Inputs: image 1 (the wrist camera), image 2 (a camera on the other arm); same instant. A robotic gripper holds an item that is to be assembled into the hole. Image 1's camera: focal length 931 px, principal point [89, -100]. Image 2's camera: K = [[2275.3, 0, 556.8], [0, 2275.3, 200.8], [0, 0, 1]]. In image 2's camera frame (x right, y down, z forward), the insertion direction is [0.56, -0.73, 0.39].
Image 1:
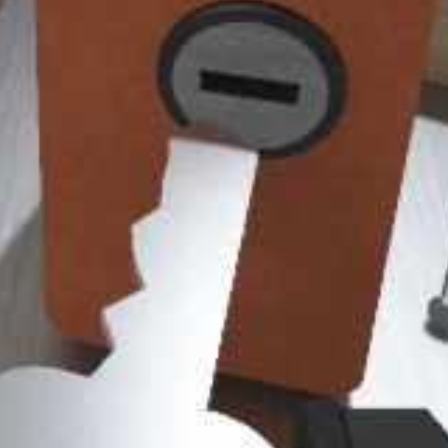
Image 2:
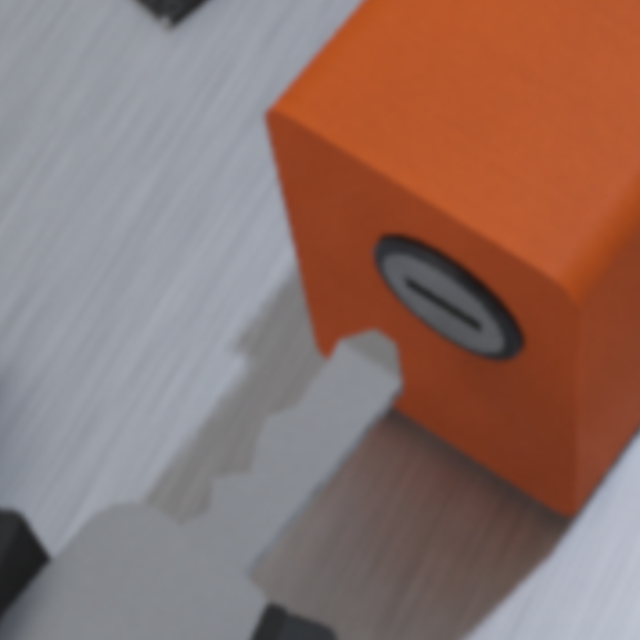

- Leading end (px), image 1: [213, 130]
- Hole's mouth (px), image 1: [248, 87]
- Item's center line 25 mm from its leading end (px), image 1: [146, 375]
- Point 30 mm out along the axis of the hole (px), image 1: [204, 353]
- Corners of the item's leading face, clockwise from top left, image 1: [199, 119], [228, 125], [227, 141], [198, 136]
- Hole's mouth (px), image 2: [443, 303]
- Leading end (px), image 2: [386, 340]
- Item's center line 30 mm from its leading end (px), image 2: [189, 572]
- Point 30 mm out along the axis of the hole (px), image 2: [260, 536]
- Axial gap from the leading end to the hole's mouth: 6.3 mm
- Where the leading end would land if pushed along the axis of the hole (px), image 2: [423, 294]
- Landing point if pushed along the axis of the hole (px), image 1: [221, 88]
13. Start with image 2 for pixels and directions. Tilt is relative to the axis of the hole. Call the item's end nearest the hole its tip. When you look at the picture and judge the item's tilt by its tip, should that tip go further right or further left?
The tip should go further left.
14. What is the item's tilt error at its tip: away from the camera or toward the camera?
The tip is off by 3.7° toward the camera.
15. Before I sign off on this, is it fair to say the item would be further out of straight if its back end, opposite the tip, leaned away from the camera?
Yes
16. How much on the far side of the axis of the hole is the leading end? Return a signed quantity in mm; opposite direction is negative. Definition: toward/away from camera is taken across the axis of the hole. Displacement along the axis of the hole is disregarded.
1.4
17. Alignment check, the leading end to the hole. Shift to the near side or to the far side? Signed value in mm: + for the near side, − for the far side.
1.4
